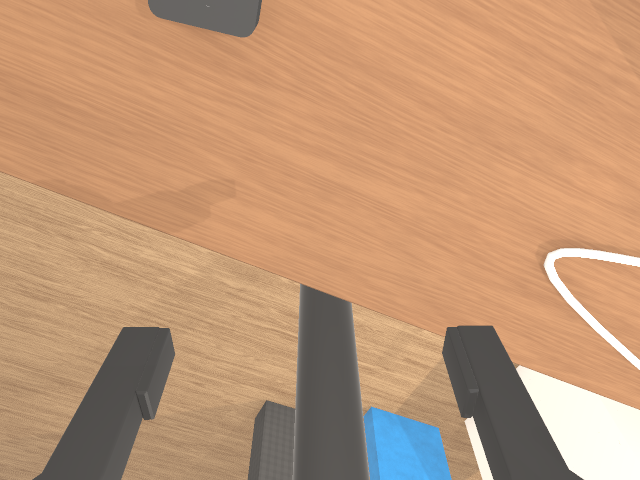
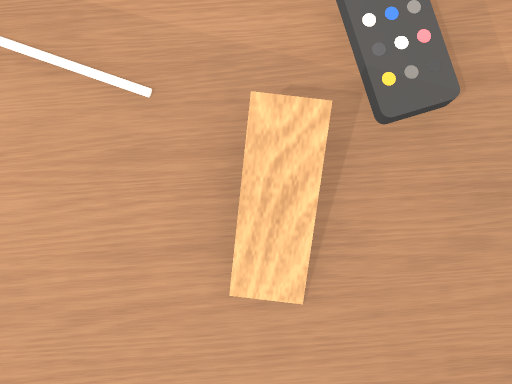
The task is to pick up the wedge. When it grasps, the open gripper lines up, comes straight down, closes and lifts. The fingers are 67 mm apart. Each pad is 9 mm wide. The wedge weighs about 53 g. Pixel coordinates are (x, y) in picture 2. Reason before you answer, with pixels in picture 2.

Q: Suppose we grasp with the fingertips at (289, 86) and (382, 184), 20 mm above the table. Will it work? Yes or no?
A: Way in: clear.
The fingers overlap it by 26 mm from their tips.
They only catch its edge, so the first finger pushes it aside.
Answer: No
